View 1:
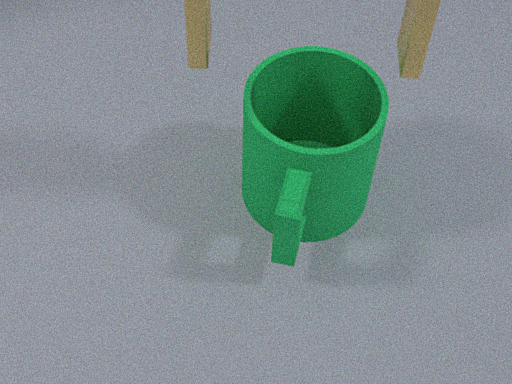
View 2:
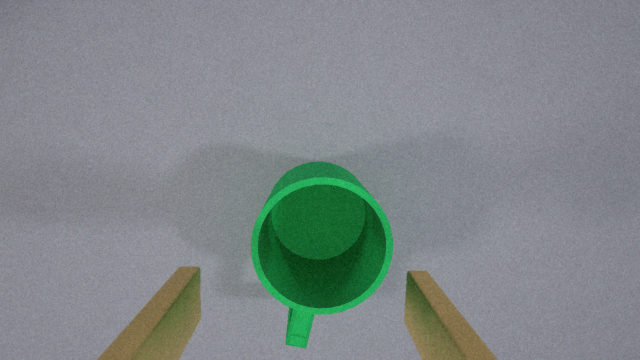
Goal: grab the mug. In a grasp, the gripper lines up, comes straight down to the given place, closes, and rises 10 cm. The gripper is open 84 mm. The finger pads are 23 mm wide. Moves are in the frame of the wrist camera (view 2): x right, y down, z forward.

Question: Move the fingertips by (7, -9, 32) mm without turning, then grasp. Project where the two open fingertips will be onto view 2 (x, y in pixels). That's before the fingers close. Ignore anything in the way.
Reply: (235, 255) and (405, 258)

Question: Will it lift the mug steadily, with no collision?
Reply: No.
